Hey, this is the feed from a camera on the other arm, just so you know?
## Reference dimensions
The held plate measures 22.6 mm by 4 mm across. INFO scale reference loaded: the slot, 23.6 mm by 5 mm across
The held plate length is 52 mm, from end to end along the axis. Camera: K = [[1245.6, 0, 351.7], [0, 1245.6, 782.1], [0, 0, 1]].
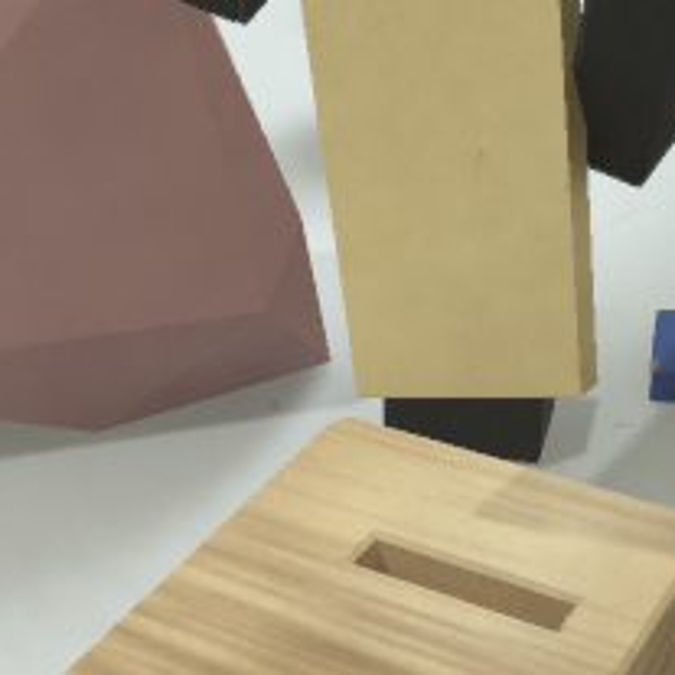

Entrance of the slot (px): (462, 578)
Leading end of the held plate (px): (473, 392)
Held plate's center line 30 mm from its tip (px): (436, 12)
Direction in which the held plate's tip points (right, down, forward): [0.15, 0.85, 0.51]
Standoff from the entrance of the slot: 20.9 mm
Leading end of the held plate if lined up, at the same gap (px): (467, 398)
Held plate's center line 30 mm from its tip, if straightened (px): (486, 26)
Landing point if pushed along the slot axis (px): (466, 572)
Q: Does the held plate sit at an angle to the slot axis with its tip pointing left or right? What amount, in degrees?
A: Right, 7.6°
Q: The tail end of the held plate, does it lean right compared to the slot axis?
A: No
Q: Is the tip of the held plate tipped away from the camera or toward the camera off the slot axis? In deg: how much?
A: Toward, 16.4°
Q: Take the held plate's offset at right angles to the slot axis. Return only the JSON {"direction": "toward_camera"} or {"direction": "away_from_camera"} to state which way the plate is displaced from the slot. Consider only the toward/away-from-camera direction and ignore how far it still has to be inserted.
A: {"direction": "away_from_camera"}
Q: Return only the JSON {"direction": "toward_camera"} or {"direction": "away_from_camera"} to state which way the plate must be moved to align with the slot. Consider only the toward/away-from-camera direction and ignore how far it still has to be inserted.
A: {"direction": "toward_camera"}
